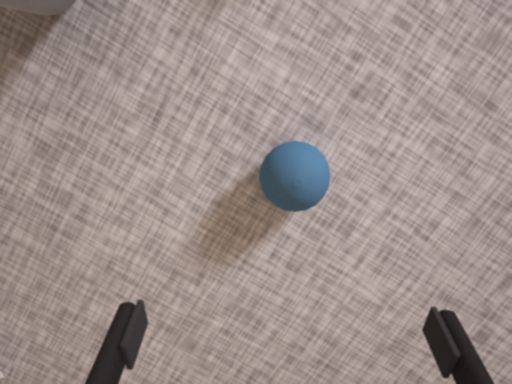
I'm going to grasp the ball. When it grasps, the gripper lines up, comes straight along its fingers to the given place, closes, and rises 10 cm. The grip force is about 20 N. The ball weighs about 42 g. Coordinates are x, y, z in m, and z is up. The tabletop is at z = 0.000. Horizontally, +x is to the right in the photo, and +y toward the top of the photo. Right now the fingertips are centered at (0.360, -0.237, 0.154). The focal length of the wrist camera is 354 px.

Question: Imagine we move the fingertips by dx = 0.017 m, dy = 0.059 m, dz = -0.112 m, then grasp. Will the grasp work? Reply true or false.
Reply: false
